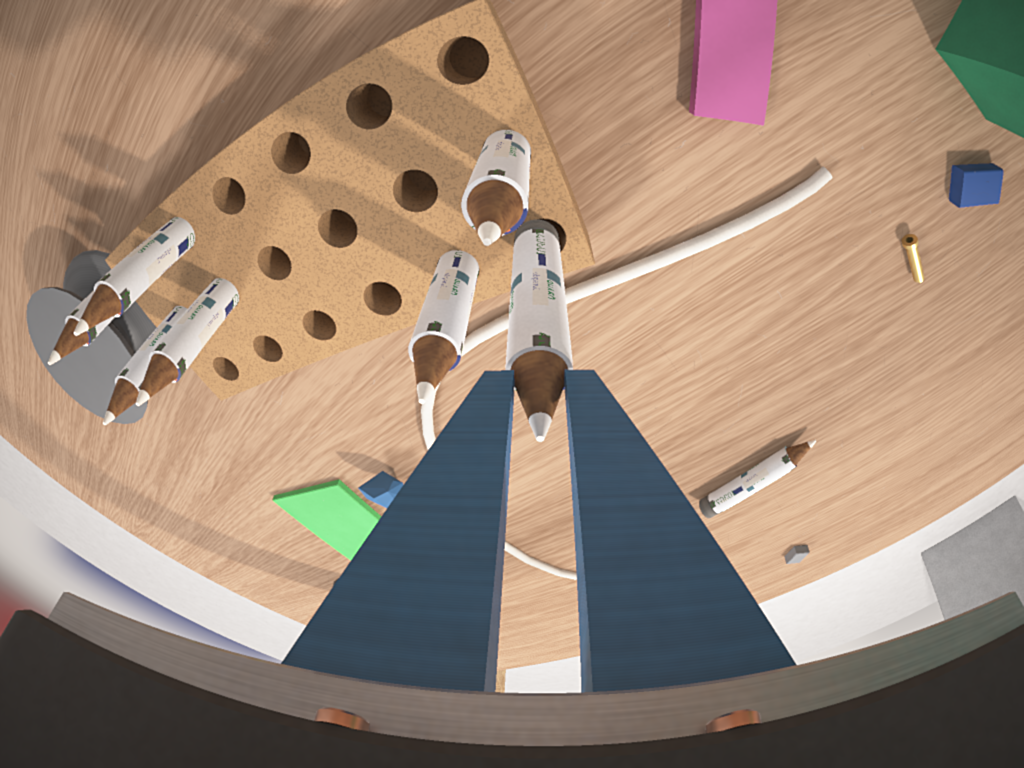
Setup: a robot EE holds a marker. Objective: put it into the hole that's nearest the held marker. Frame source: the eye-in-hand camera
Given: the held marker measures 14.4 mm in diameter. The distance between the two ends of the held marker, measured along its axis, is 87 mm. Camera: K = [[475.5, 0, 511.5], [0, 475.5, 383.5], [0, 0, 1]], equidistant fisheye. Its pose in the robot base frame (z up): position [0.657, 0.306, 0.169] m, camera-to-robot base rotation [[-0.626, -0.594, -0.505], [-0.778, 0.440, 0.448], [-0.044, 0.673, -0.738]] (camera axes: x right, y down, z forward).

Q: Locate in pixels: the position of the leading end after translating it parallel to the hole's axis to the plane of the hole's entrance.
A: [536, 238]

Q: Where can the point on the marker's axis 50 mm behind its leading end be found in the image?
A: [538, 324]

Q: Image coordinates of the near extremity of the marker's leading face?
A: [536, 221]

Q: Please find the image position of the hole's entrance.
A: [543, 238]

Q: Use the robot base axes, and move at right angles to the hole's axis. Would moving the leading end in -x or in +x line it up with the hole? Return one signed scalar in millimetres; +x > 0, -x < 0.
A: -1.7

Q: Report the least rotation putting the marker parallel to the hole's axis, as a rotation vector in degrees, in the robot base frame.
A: [-1, 0, 0]

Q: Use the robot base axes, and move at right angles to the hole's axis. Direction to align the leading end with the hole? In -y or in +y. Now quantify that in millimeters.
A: -y, 1.8 mm

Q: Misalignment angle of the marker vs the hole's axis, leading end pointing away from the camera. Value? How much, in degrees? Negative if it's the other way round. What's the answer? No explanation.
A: 0

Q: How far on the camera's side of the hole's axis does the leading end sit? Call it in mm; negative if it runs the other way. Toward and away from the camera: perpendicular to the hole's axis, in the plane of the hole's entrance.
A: +0.3

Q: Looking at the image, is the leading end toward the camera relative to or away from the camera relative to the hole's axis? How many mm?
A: Toward, 0.3 mm

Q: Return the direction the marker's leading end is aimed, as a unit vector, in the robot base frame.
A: [0.00, 0.01, -1.00]

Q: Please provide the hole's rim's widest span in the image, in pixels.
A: 45 px

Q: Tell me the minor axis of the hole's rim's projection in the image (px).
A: 40 px

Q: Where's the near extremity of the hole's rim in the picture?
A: [543, 218]

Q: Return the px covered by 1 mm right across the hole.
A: 3.0

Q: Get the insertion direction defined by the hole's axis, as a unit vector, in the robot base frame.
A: [0.00, 0.00, -1.00]

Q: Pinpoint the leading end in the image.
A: [536, 238]

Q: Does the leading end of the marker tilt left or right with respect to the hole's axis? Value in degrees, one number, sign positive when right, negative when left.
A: -1

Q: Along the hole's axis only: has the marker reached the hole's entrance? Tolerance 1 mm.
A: Yes

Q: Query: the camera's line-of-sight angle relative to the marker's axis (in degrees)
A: 24 deg
